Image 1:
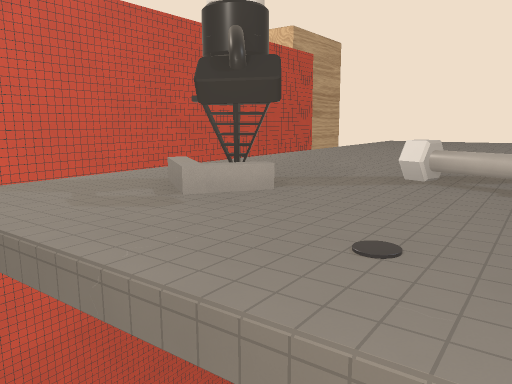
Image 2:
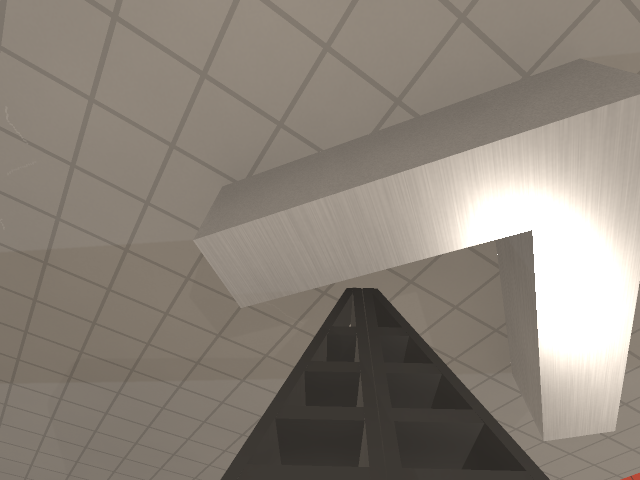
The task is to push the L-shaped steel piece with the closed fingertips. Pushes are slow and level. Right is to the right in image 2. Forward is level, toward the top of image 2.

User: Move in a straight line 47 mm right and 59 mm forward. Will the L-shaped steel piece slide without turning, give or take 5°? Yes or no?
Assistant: No
